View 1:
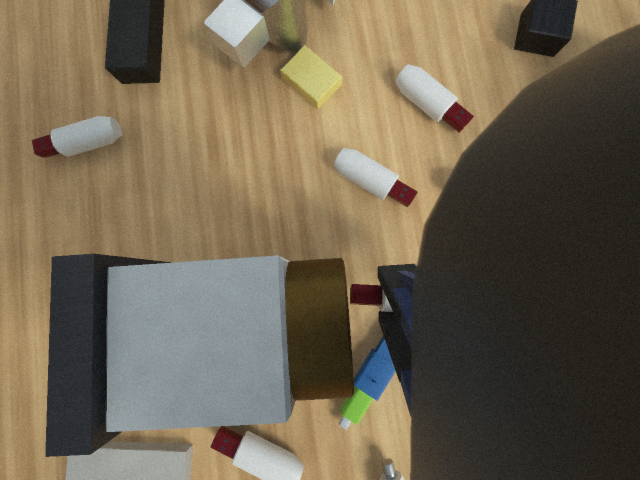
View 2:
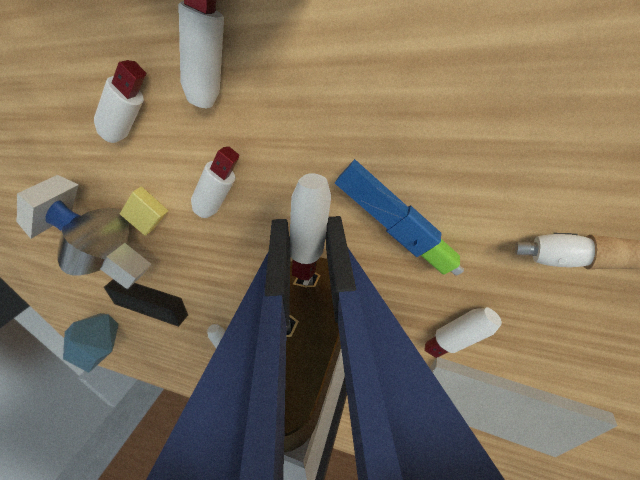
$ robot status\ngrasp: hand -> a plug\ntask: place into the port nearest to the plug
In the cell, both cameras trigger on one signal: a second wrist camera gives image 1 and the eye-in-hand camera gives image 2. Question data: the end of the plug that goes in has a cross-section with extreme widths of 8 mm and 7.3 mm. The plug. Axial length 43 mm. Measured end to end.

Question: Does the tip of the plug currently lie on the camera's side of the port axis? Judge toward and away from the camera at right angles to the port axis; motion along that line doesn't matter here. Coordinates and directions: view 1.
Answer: Yes
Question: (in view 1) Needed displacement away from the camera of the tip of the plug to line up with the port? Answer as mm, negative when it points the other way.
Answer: +1.2
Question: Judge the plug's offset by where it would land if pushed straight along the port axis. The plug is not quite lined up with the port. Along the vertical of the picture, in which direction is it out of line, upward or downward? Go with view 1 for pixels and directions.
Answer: Upward
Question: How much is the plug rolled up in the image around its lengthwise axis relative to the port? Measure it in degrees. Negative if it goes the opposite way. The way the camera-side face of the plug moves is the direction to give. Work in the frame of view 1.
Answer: +9
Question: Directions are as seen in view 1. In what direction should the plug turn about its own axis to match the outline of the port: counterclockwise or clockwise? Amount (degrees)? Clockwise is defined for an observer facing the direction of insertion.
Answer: Counterclockwise, 9 deg
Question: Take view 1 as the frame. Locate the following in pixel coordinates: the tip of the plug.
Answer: (350, 294)
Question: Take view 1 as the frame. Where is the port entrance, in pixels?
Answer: (340, 296)
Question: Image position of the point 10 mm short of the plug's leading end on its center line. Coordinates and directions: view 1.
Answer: (375, 295)
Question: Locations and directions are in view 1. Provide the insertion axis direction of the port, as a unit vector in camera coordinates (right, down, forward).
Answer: [-1.00, 0.07, 0.03]
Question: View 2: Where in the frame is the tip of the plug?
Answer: (304, 273)
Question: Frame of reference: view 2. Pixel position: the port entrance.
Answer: (307, 278)
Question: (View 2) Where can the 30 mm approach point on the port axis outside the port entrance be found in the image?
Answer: (303, 220)
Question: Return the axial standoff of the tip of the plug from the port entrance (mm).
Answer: 4.0 mm
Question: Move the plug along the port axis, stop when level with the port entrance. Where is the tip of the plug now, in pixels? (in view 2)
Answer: (304, 280)
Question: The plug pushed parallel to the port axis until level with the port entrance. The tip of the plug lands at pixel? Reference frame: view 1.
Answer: (340, 295)
